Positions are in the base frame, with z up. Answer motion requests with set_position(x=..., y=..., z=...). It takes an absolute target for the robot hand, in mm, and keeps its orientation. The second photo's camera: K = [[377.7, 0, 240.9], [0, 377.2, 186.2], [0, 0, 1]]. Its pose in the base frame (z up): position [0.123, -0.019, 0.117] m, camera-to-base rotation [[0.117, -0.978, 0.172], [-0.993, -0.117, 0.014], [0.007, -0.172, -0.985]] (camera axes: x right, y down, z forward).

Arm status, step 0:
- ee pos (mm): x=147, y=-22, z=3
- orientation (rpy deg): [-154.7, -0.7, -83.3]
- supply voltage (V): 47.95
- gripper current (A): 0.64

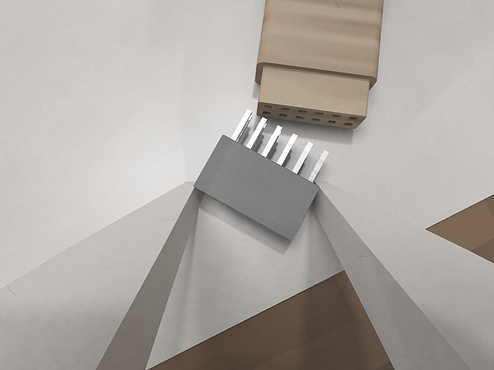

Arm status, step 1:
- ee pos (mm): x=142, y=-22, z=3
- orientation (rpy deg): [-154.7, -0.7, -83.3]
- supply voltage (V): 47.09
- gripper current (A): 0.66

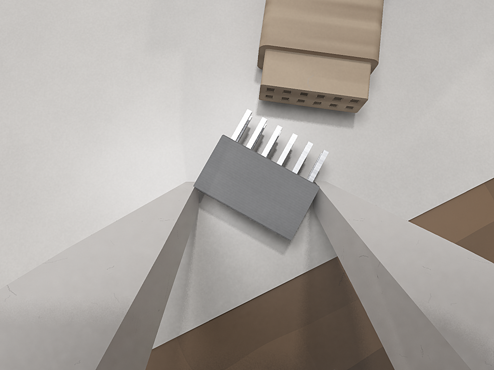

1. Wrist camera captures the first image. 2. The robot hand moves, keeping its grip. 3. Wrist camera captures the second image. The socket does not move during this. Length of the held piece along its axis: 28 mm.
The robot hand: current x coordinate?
142 mm

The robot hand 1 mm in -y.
set_position(x=142, y=-23, z=3)
